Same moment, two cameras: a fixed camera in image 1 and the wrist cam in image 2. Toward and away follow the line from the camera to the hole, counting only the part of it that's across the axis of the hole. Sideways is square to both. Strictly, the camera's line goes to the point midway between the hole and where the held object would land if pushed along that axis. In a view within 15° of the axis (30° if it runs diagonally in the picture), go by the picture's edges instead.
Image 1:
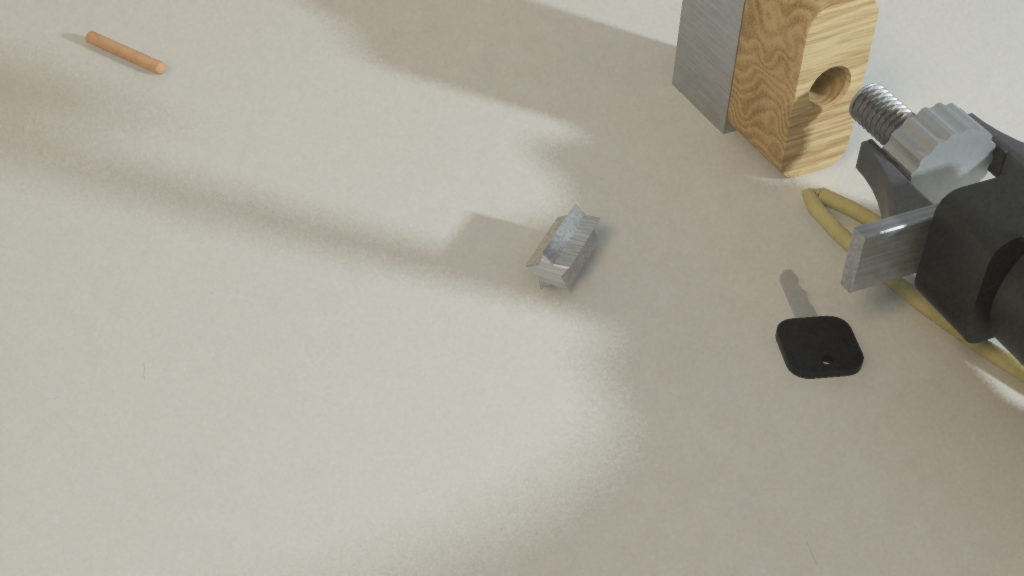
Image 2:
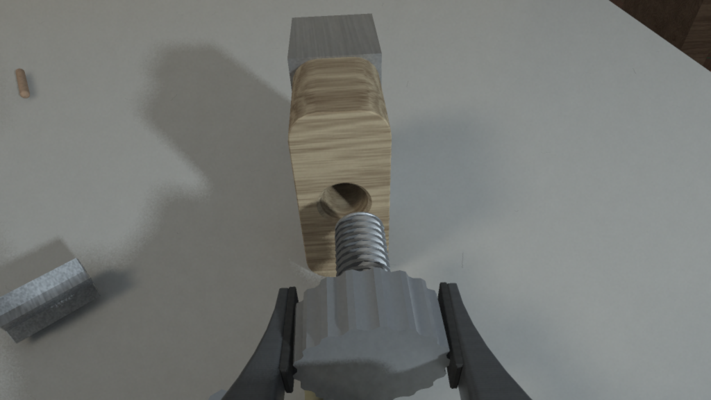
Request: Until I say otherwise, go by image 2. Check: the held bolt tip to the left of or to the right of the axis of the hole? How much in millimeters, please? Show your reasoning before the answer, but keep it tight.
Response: Tip at [359, 228], hole at [344, 204]
Gap along the axis ≈ 15.3 mm
Pushed straight in, it lands at [356, 196]
Its miss has a component of 12.4 px to the right
Scale that way ≈ 2.91 px/mm
Offset = 12.4 / 2.91 = 4.3 mm
Answer: Right, 4.3 mm
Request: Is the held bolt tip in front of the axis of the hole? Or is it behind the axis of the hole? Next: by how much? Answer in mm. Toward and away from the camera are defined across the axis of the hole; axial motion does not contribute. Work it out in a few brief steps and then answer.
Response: Image 2: tip at [359, 228], hole at [344, 204]
Image 1: tip at [865, 100], hole at [829, 88]
Let g be the gap along the axis, d the offset away from image 2's camera, and s the offset to the right in image 2
s ≈ 4.3 mm
In image 2 it looks 7.9 mm out along the axis: 0.67 g + 0.74 d - 0.01 s = 7.9
In image 1 it looks -5.2 mm across the axis (down is positive): 0.71 d - 0.7 s = -5.2
Solving: g = 15.3 mm, d = -3.1 mm
Answer: In front, 3.1 mm
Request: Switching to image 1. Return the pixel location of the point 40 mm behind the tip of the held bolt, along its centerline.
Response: [936, 163]
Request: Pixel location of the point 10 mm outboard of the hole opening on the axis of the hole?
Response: [845, 102]
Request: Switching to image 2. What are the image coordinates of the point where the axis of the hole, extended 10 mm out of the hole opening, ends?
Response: [345, 224]
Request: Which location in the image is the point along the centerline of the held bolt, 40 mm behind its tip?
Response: [369, 343]
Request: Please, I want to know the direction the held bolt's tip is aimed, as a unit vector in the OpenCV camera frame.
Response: [-0.06, -0.68, 0.73]
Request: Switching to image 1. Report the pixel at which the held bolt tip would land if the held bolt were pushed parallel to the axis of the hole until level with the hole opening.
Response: [840, 78]
